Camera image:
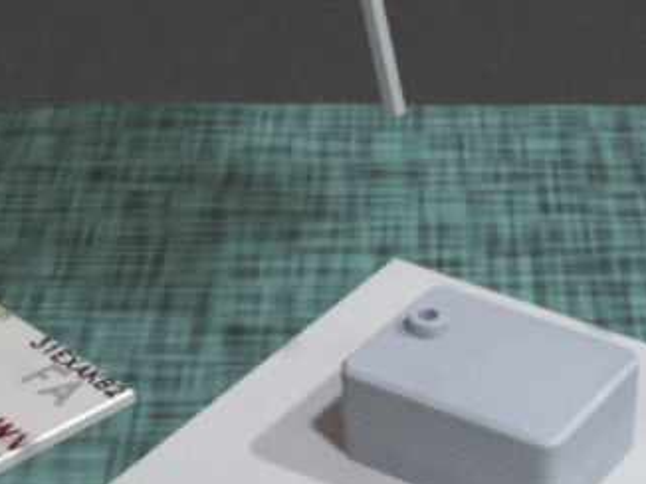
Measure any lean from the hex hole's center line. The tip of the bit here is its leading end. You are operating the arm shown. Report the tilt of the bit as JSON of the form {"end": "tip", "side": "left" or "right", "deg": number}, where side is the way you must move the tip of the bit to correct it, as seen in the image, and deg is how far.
{"end": "tip", "side": "left", "deg": 10.6}
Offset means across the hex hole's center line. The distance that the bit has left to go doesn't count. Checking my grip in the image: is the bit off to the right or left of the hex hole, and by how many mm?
Left, 6.2 mm
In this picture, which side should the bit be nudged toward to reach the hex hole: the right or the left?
It should be nudged toward the right.
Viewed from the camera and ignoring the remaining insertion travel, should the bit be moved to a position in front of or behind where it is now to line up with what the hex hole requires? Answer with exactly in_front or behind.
behind
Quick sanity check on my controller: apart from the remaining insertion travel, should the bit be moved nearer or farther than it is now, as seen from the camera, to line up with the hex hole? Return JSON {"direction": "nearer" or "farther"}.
{"direction": "farther"}
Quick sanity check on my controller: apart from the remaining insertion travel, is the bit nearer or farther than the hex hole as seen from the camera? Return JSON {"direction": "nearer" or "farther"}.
{"direction": "nearer"}
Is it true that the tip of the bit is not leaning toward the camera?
No
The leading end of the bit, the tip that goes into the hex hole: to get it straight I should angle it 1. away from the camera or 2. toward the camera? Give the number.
1
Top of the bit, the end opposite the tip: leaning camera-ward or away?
Away
